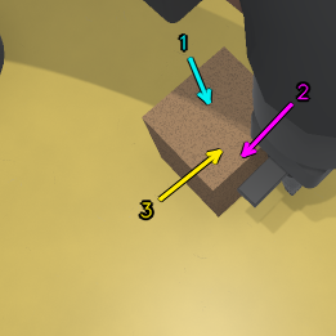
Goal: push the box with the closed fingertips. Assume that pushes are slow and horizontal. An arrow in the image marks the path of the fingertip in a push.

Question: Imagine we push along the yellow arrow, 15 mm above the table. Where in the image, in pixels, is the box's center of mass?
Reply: [221, 139]

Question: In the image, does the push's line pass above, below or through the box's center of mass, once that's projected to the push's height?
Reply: Through it

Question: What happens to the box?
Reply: It slides along with almost no turn.
